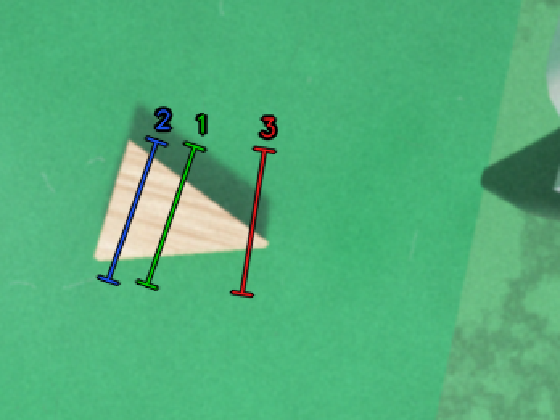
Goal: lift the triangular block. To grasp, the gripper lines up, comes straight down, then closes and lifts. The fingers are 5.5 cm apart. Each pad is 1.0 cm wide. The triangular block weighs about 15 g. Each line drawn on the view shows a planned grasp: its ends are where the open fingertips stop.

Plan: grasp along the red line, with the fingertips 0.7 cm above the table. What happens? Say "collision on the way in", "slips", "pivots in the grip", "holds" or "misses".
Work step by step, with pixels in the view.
Open fingertips: (242, 293) and (264, 150)
Way in: clear.
The fingers overlap it by 1.1 cm from their tips.
Width at the pads: 0.5 cm
Once gripped, the pads press on it about 20° from head-on.
Weight: about 15 g
Center of mass: (164, 216), 3.3 cm horizontally from the middle of where it's gripped
The pads can hold that.
Answer: holds
